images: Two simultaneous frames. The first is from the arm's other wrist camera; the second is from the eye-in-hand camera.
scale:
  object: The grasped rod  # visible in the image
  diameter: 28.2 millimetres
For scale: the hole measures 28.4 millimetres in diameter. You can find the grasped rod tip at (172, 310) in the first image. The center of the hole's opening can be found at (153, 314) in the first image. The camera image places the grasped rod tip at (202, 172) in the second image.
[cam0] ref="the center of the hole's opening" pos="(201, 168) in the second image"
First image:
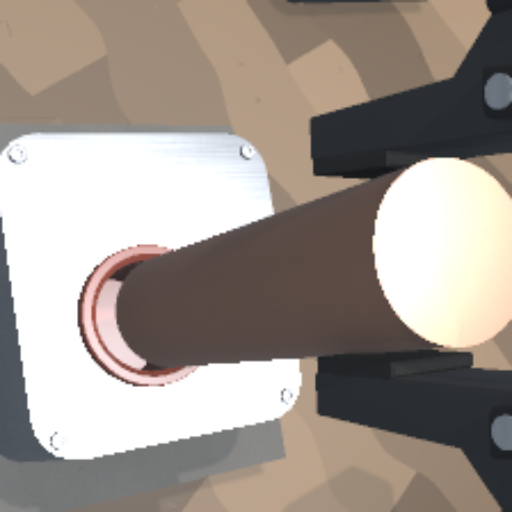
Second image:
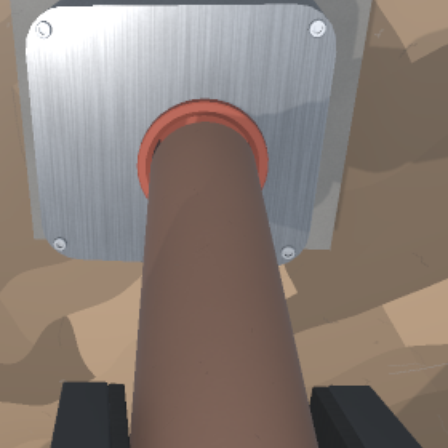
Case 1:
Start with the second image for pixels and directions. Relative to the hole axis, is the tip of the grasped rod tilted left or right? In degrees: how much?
left, 3°
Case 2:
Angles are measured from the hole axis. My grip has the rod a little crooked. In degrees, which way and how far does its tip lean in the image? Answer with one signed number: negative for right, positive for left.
3°
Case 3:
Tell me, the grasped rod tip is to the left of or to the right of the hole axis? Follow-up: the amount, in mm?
0 mm
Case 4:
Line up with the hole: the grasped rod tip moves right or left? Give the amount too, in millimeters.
0 mm
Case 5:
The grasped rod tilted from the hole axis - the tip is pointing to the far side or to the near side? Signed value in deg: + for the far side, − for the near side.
-4
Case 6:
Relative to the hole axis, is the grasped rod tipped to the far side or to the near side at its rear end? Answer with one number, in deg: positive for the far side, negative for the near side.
4
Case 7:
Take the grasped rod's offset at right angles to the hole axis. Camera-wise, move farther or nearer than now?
Farther
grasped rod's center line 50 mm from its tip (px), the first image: (257, 293)
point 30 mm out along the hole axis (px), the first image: (204, 296)
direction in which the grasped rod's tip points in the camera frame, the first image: [-0.57, 0.11, 0.82]
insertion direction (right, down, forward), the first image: [-0.61, 0.17, 0.77]
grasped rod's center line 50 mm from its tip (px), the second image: (209, 275)
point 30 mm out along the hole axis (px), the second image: (198, 212)
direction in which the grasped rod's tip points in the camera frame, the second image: [0.08, -0.60, 0.79]
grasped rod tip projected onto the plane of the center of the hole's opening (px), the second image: (203, 162)
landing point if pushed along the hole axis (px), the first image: (160, 314)
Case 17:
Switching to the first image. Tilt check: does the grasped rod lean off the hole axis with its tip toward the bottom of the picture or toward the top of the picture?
up
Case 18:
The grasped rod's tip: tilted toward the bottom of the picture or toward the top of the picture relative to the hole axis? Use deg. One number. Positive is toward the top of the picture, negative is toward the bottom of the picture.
2
